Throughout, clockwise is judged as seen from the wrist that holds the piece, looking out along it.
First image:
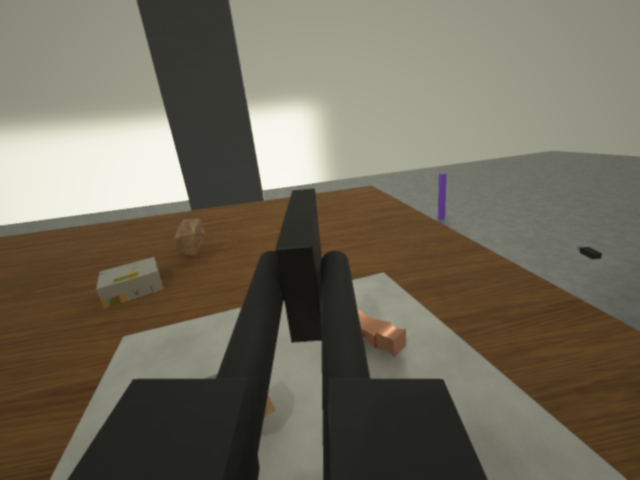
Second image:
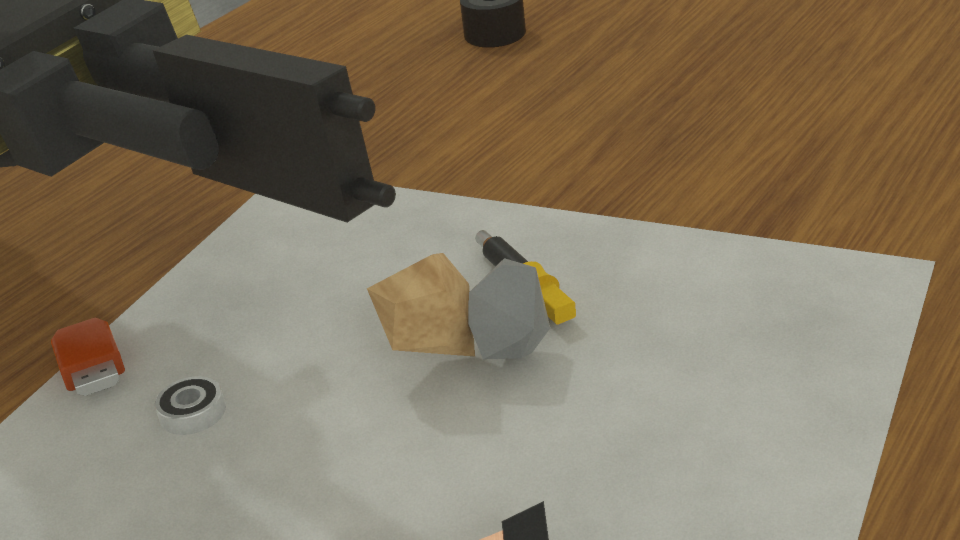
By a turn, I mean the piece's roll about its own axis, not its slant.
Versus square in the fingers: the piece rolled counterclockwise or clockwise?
counterclockwise
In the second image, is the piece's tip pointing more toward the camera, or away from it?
toward
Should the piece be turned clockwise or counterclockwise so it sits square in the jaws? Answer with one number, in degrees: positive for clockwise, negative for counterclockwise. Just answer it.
5.4
